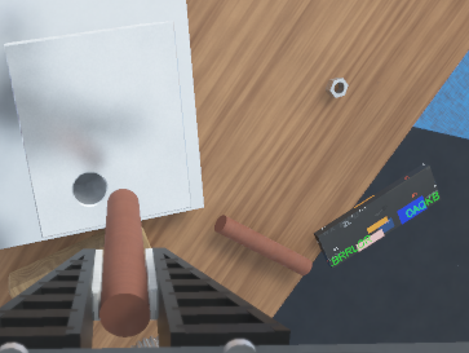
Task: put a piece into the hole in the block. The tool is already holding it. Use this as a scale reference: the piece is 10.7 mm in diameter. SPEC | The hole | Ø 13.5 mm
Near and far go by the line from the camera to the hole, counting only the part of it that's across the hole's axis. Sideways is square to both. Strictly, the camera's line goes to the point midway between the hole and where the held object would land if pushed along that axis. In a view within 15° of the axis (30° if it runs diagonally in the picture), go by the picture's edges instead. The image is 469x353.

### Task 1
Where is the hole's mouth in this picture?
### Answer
[90, 189]

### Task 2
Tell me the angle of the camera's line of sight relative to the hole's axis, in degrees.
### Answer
19°

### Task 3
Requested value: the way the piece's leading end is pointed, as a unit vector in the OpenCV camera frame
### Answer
[0.00, -0.32, 0.95]
